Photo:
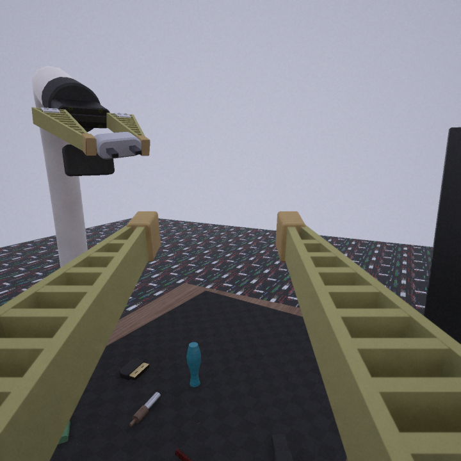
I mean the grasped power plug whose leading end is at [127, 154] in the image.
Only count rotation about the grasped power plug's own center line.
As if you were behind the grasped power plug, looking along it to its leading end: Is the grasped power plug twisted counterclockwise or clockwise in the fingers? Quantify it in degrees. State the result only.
clockwise, 6.8°

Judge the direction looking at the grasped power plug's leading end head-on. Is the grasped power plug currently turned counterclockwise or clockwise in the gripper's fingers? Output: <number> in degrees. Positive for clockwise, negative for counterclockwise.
-6.8
